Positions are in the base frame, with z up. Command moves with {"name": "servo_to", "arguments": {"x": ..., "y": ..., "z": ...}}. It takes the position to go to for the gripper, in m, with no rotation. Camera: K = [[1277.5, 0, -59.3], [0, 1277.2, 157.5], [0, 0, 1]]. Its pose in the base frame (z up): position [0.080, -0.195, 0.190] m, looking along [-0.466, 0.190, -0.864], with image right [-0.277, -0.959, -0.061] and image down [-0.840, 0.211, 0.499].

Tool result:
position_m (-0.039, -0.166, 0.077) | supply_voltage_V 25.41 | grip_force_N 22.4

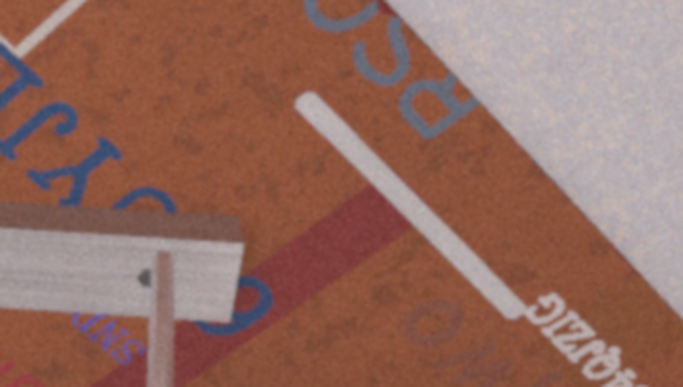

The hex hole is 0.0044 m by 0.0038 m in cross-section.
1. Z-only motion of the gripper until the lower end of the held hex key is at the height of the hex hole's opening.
{"name": "servo_to", "arguments": {"x": -0.039, "y": -0.166, "z": 0.068}}
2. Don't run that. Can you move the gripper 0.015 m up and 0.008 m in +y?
{"name": "servo_to", "arguments": {"x": -0.039, "y": -0.158, "z": 0.092}}
